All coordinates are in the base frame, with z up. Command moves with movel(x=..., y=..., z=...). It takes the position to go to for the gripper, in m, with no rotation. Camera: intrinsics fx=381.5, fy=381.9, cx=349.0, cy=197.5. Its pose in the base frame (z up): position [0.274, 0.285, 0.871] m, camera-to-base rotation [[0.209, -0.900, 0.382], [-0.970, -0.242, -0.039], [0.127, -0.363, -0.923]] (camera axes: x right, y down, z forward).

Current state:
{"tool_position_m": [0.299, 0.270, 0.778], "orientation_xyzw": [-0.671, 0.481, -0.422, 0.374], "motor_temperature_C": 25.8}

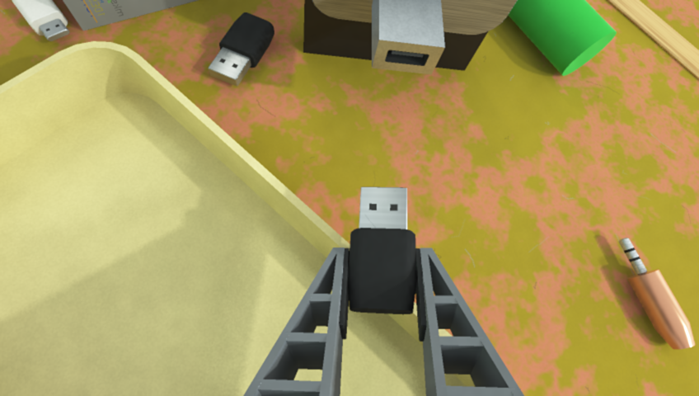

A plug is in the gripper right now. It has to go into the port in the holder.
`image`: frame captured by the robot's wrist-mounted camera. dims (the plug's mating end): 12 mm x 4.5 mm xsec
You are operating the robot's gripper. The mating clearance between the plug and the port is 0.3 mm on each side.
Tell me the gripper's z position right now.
0.778
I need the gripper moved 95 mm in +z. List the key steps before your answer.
Now at [0.299, 0.270, 0.778]
Move by [0.000, 0.000, 0.095]
x: 0.299 + 0.000 = 0.299
y: 0.270 + 0.000 = 0.270
z: 0.778 + 0.095 = 0.873
=> movel(x=0.299, y=0.270, z=0.873)
